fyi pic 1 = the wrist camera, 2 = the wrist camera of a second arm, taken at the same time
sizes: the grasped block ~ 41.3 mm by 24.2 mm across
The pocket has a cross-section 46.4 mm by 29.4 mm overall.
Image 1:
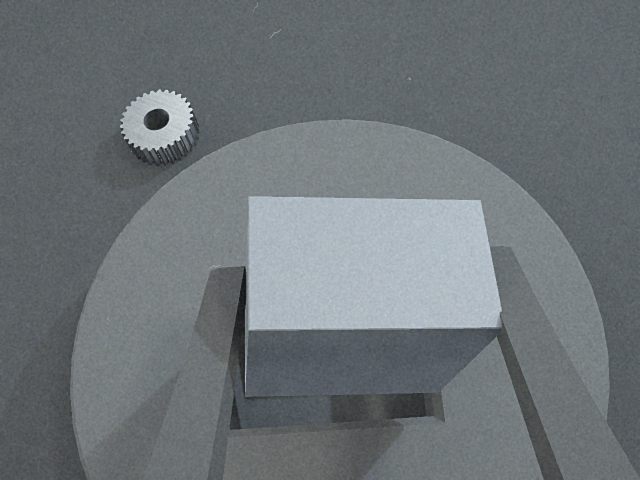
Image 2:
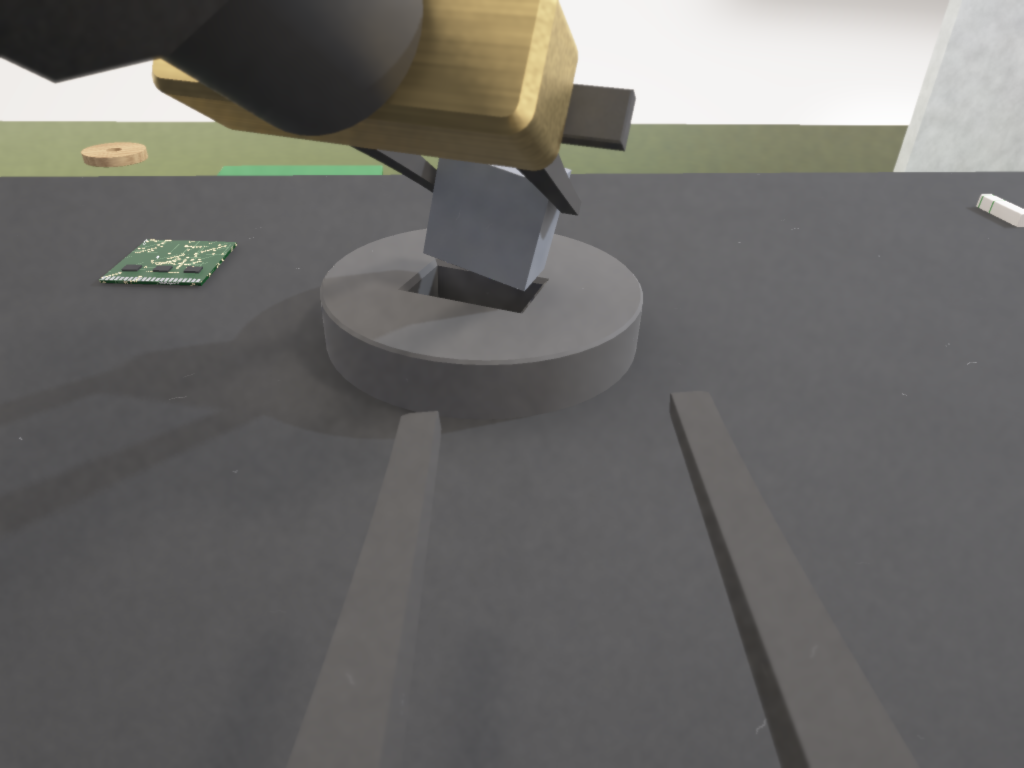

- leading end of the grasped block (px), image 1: [339, 340]
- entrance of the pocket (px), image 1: [326, 357]
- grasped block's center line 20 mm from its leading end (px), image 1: [354, 305]
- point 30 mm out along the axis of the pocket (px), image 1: [316, 314]
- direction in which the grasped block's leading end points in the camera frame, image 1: [-0.11, 0.47, 0.88]
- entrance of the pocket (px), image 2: [475, 284]
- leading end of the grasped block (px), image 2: [484, 261]
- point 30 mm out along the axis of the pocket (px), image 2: [475, 209]
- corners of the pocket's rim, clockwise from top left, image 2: [404, 288], [437, 260], [543, 279], [518, 310]
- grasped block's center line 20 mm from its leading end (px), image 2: [495, 212]
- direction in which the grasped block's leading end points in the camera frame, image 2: [-0.22, 0.80, 0.56]
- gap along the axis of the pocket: 9.8 mm
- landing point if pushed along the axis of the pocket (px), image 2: [484, 284]
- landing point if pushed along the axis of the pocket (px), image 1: [341, 352]

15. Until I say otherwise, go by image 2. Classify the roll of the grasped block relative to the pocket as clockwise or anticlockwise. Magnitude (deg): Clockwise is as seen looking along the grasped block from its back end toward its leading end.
clockwise, 0.1°

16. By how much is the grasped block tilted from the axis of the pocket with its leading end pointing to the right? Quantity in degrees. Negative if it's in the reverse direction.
-10.9

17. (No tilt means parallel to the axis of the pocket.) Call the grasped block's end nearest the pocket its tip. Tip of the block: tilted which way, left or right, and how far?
10.9° to the left

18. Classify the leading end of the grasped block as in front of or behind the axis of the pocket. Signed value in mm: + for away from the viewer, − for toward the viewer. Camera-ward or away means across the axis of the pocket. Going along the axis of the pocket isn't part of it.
-0.5

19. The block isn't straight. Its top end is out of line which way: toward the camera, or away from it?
toward

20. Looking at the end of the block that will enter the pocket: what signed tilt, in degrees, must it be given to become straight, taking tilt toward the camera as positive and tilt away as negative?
2.5°

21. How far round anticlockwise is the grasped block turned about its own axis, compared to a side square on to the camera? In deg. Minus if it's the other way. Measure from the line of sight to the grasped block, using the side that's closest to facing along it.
-16.6

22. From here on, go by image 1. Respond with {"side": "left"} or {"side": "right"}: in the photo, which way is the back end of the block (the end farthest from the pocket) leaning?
{"side": "right"}

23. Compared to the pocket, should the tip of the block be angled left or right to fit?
Right.
